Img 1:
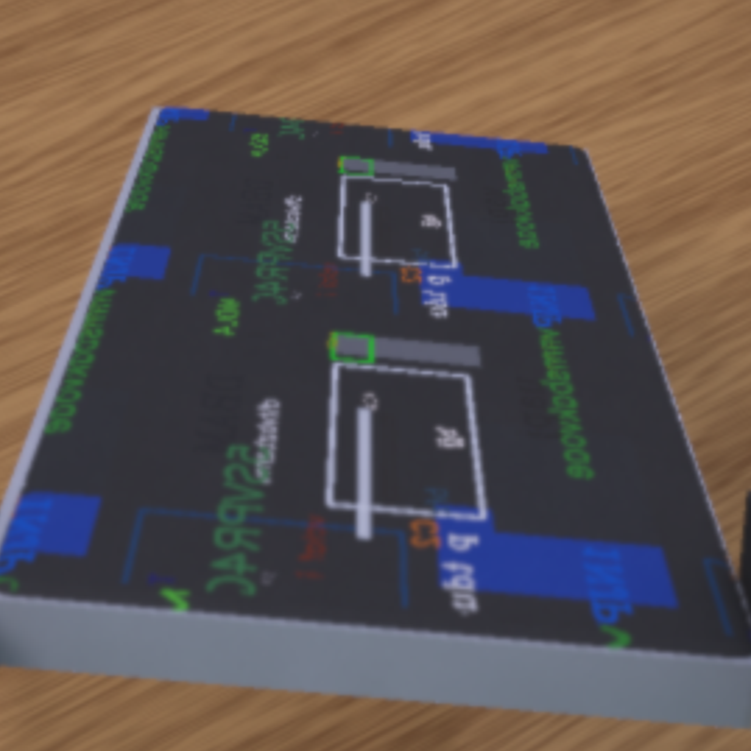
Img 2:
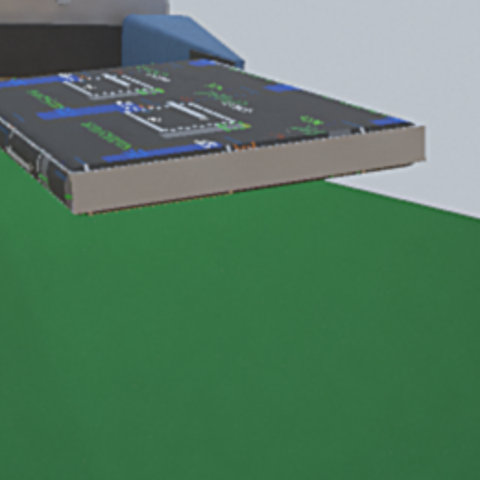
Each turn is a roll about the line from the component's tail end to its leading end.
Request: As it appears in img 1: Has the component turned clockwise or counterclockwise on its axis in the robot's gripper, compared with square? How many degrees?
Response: Clockwise, 6.0°
